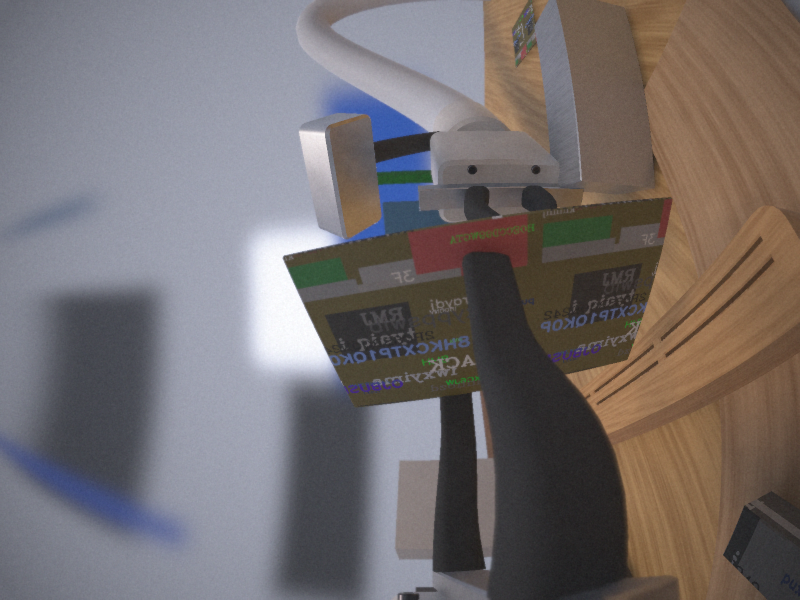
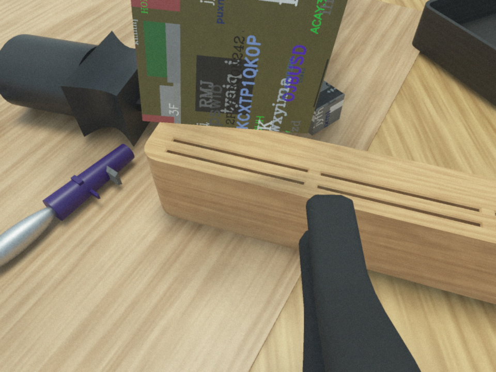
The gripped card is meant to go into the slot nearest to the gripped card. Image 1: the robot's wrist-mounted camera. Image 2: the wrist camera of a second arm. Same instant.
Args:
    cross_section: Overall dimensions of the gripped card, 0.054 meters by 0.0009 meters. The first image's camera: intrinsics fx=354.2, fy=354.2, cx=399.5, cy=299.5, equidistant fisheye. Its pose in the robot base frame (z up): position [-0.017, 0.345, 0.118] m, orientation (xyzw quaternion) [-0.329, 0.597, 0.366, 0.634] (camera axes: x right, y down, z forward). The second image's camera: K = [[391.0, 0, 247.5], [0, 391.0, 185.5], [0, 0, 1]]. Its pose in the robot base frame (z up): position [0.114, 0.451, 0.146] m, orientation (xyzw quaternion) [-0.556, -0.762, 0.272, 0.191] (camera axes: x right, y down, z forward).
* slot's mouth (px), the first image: (704, 298)
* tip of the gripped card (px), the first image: (650, 291)
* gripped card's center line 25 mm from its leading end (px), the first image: (568, 307)
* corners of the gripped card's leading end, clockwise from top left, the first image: (670, 202), (672, 204), (628, 357), (627, 354)
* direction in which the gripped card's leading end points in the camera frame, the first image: [0.98, -0.16, -0.11]
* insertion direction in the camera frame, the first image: [1.00, -0.02, -0.07]
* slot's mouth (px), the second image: (232, 165)
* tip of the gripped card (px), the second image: (226, 126)
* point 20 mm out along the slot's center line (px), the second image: (230, 125)
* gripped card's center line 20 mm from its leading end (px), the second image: (232, 73)
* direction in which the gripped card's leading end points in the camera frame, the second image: [-0.12, 0.67, 0.73]
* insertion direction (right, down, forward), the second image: [0.01, 0.63, 0.78]
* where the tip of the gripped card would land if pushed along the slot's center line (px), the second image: (229, 169)
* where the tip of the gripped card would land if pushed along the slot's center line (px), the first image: (703, 291)

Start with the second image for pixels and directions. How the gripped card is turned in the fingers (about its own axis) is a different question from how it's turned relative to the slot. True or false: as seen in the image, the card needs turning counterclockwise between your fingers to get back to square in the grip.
False

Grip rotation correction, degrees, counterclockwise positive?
-10°

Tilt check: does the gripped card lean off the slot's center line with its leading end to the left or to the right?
left

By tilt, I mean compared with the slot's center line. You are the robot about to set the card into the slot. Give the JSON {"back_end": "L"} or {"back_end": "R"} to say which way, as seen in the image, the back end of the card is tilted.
{"back_end": "R"}

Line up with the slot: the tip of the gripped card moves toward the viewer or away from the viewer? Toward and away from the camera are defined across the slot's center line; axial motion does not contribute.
away

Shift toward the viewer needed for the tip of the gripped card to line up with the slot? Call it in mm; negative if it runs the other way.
-1.8

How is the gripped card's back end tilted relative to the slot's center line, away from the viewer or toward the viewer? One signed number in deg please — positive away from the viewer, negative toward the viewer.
3

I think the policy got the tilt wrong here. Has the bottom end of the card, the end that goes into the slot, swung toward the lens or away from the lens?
toward

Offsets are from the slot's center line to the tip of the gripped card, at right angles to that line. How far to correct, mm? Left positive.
-1.2 mm

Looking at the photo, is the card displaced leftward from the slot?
Yes

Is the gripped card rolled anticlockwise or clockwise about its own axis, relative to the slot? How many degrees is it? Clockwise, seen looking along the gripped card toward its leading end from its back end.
19° anticlockwise

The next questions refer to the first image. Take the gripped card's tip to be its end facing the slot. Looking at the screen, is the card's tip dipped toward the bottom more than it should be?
No

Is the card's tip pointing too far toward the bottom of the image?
No
